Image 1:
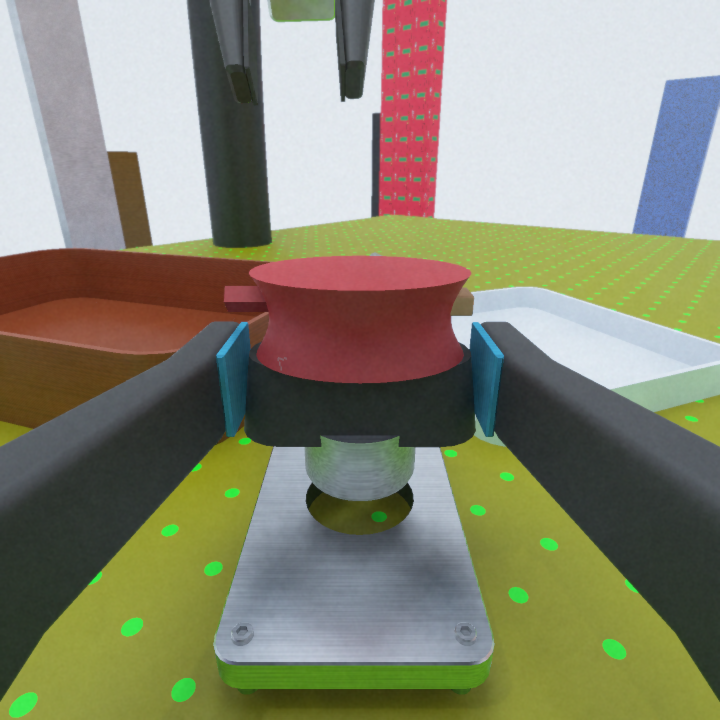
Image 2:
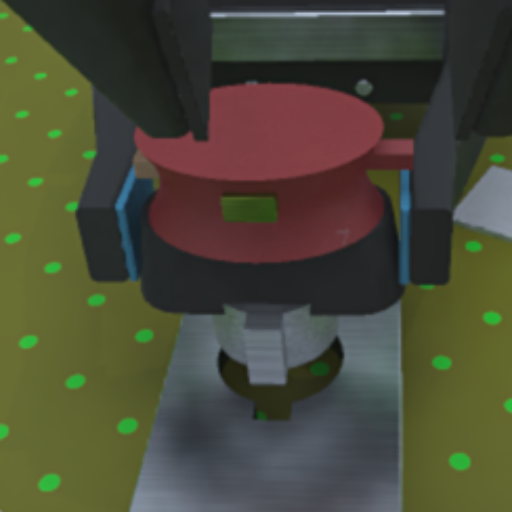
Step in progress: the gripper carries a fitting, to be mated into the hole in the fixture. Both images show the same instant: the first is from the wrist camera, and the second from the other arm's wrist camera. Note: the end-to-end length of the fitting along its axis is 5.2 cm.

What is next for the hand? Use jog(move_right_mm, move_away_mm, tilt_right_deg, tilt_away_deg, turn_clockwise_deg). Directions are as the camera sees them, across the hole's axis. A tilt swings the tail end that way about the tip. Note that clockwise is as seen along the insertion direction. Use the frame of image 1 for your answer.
jog(0.0, 0.1, 0, 0, 0)
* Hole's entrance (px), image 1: [359, 495]
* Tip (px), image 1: [359, 466]
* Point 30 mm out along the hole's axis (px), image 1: [359, 397]
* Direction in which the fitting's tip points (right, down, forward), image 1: [0.00, 0.92, 0.39]
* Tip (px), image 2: [277, 325]
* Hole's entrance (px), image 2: [280, 356]
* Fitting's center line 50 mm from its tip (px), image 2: [259, 137]
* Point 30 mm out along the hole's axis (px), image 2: [271, 254]
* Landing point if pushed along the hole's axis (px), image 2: [280, 355]
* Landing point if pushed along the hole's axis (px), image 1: [359, 495]
